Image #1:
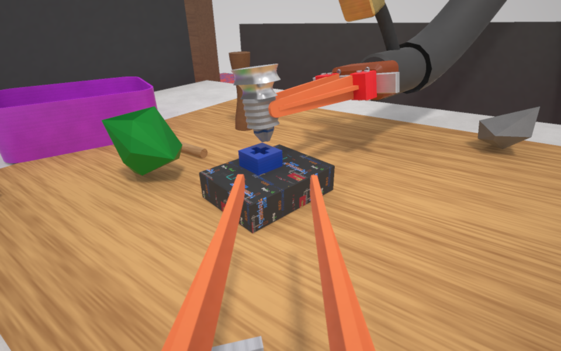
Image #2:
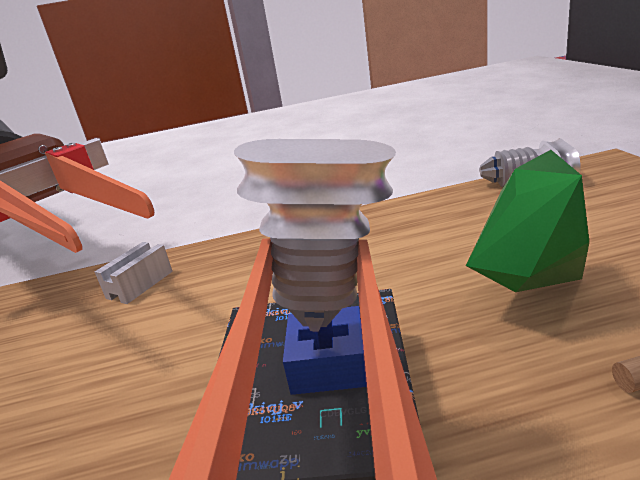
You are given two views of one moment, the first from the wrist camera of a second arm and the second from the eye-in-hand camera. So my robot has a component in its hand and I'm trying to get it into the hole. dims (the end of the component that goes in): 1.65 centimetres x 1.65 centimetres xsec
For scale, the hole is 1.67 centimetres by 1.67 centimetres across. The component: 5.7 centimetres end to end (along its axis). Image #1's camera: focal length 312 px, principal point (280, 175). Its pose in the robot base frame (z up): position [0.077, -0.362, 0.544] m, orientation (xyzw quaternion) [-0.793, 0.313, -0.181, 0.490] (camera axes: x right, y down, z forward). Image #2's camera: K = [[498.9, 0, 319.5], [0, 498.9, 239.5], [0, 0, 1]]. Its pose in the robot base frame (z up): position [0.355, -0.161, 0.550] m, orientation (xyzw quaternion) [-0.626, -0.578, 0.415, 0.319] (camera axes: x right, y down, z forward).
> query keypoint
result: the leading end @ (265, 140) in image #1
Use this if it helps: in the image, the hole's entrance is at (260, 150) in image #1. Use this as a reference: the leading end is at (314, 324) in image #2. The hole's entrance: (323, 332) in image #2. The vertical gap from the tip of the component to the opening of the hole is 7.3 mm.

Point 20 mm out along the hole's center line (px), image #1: (258, 126)
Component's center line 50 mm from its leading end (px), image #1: (255, 76)
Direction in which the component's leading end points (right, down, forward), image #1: [0.14, 0.92, 0.36]
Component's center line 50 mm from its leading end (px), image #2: (314, 174)
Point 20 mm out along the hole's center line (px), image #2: (313, 281)
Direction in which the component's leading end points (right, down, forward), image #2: [0.00, 0.90, 0.44]
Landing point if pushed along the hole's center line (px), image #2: (318, 342)
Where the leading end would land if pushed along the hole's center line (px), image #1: (266, 149)
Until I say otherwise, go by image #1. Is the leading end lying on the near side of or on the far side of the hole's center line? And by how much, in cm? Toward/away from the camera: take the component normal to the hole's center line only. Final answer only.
Far side, 0.19 cm
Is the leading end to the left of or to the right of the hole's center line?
Right
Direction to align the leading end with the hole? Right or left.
Left
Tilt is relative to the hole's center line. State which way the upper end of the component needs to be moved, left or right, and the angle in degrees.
Right, 7 degrees
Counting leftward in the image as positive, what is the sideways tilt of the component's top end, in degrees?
7°
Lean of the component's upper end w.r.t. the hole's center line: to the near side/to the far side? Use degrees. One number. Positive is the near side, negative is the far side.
-6
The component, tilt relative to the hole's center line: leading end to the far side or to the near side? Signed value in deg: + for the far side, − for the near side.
-6
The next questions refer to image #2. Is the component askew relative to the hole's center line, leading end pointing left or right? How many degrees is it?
Left, 9°
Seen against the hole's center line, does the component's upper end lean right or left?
Right
